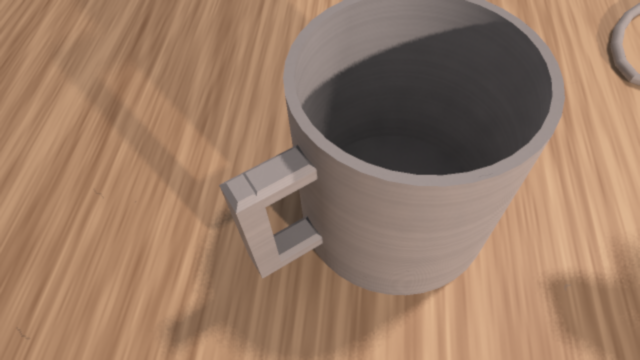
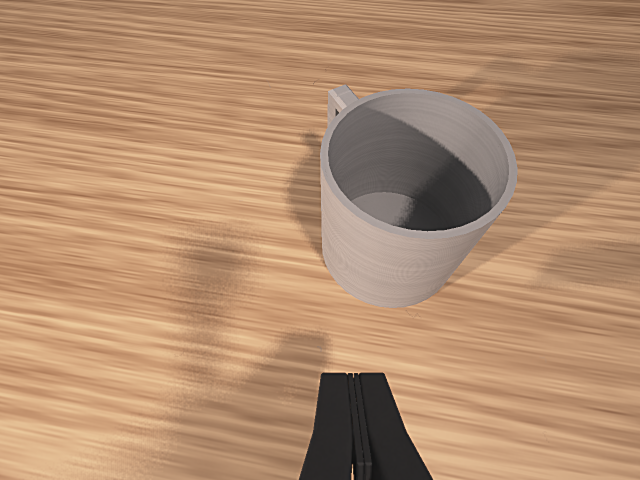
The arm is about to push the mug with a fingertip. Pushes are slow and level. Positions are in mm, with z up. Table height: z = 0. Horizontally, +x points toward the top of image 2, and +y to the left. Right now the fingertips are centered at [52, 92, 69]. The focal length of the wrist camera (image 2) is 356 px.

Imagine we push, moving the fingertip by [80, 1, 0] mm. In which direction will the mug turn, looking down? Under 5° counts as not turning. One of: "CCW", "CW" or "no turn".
CW

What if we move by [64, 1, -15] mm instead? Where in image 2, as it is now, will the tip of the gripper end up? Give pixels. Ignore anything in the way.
[342, 251]

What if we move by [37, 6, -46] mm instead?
[332, 321]

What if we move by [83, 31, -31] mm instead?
[286, 232]

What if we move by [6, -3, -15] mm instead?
[356, 376]

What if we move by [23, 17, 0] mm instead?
[307, 325]

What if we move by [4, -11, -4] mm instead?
[379, 379]

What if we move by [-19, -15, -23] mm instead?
[389, 445]
